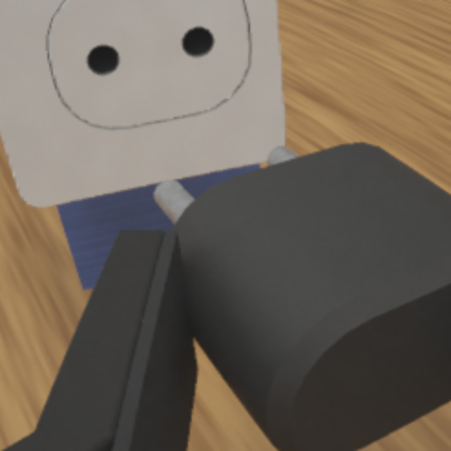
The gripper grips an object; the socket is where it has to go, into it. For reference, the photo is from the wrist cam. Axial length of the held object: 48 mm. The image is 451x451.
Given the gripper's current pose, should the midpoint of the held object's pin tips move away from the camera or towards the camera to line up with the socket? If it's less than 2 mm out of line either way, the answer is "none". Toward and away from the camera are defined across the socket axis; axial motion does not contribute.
Towards
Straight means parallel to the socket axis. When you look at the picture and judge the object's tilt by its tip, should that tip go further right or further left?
The tip should go further right.
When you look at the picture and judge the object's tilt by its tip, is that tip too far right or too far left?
The tip is too far left.
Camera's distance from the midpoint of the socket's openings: 14.1 cm
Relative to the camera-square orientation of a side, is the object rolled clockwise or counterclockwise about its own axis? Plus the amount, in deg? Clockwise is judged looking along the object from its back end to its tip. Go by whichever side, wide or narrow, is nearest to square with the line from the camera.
36° clockwise
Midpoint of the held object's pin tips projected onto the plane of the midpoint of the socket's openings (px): (190, 75)
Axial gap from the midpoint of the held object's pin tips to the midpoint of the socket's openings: 41 mm
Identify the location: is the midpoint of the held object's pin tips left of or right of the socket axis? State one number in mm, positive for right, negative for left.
6
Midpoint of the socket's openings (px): (150, 50)
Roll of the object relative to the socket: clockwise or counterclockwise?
Clockwise
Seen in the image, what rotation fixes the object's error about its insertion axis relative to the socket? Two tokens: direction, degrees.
anticlockwise 3
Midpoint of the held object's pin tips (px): (223, 173)
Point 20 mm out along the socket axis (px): (159, 89)
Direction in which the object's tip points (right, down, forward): [-0.53, -0.53, 0.67]
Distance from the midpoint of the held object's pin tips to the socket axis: 10 mm
